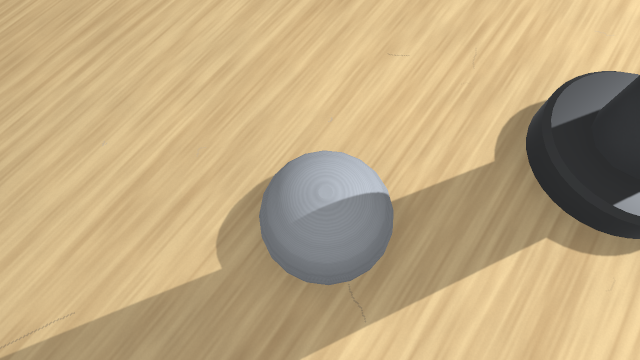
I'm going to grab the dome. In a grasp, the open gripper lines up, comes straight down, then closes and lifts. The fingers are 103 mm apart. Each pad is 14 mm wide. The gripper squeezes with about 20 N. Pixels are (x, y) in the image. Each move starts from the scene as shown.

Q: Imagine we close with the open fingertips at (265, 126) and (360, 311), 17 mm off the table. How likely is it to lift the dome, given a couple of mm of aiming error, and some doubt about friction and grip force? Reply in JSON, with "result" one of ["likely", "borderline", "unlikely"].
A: {"result": "borderline"}

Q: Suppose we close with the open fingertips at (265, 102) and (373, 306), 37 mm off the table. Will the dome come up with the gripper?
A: No

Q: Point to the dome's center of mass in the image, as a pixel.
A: (326, 208)
